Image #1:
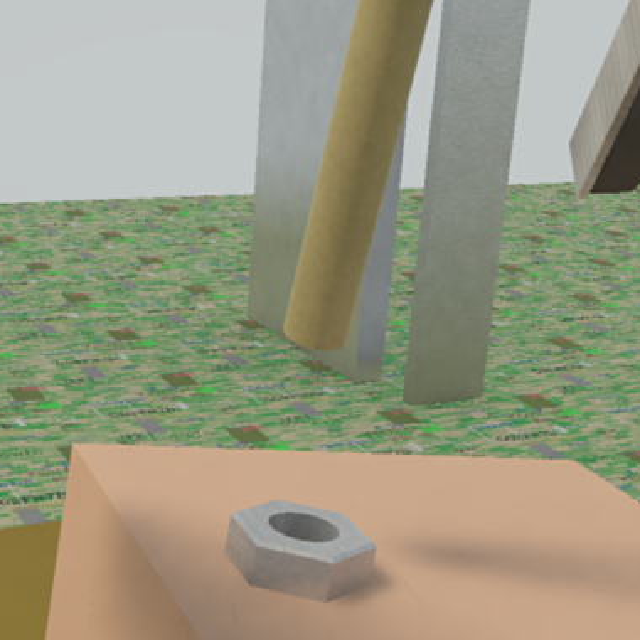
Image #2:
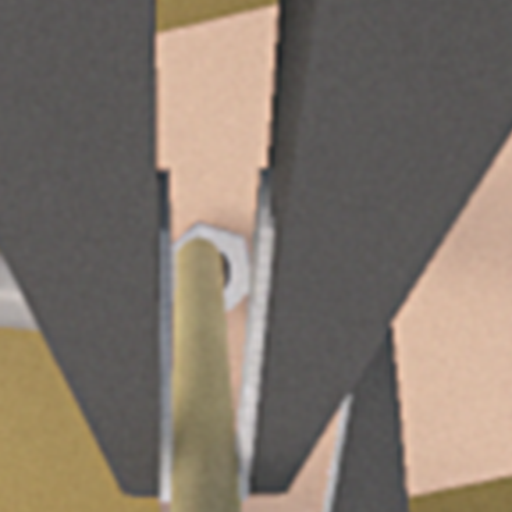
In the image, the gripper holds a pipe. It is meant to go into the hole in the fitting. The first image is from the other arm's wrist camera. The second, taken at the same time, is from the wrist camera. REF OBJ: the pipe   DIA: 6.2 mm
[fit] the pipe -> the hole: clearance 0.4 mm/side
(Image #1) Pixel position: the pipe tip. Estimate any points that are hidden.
(314, 334)

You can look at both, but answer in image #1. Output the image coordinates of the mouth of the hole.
(304, 526)

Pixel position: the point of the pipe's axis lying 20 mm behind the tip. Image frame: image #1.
(362, 138)

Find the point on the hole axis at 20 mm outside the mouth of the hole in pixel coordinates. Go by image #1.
(341, 332)

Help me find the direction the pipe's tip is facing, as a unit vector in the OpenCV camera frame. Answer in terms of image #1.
[-0.17, 0.86, 0.48]

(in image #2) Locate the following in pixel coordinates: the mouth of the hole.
(208, 272)

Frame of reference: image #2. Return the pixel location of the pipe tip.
(198, 260)

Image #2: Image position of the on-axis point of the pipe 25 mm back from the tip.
(200, 322)

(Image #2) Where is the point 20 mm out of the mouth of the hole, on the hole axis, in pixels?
(211, 283)

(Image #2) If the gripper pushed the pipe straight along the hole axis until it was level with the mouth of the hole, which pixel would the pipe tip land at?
(196, 252)

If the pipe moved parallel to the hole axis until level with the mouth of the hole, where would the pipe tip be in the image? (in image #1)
(281, 513)

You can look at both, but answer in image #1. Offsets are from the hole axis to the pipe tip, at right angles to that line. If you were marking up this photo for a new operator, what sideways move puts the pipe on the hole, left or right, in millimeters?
Right, 2.5 mm

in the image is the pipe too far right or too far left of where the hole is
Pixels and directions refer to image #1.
too far left

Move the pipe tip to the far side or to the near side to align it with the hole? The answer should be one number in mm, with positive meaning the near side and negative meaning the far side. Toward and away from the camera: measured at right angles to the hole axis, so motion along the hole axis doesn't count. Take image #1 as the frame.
2.4

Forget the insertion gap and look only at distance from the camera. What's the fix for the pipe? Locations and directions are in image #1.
Move it toward the camera.

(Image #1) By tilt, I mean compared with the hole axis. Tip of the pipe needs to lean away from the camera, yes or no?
No

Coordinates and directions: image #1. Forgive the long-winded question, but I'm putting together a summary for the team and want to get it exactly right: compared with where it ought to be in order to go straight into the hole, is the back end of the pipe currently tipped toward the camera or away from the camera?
Toward

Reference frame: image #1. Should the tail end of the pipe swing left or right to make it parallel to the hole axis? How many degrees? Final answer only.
left, 3 degrees

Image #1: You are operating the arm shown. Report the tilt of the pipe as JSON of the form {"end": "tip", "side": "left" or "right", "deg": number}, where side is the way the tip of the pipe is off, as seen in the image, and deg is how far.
{"end": "tip", "side": "left", "deg": 3}

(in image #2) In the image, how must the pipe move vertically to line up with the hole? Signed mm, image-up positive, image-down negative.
-2.9 mm

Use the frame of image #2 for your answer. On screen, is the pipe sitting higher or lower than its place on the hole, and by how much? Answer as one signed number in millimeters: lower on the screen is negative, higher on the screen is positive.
+2.9 mm
